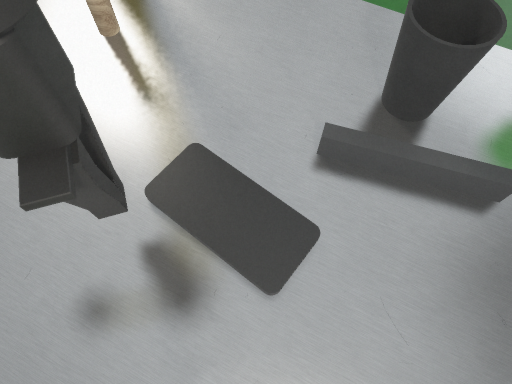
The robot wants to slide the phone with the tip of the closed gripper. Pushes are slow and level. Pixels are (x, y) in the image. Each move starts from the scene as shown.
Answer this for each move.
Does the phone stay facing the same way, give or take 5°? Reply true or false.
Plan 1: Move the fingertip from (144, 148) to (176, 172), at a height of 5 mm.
true
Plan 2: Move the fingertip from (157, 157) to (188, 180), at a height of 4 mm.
true
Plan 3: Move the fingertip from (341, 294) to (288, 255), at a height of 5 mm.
true
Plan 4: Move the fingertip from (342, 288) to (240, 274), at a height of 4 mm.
false
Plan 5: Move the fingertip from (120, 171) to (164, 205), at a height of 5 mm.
false
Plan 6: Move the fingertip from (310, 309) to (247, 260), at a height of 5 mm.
false
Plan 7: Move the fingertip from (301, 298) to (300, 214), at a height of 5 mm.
false
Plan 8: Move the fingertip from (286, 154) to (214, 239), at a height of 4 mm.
false
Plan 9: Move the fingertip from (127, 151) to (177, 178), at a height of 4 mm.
true
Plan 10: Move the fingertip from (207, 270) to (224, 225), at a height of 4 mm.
true
